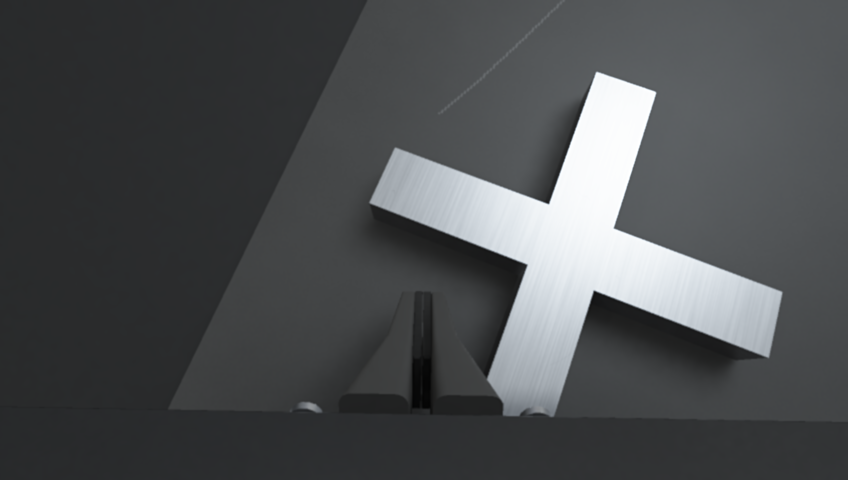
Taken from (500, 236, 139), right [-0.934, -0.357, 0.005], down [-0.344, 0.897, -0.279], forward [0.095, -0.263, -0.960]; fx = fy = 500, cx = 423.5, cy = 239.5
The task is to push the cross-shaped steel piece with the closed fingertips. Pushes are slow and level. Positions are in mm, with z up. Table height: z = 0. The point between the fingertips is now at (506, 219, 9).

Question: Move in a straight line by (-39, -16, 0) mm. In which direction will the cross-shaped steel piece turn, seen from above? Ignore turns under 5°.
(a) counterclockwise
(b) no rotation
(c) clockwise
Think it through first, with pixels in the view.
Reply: The push goes from (422, 314) to (584, 311).
In the view, it goes mostly right.
The center of mass is at (563, 252).
The push's line passes below the center of mass.
Pushing right, below the center of mass, turns it counterclockwise.
Answer: a
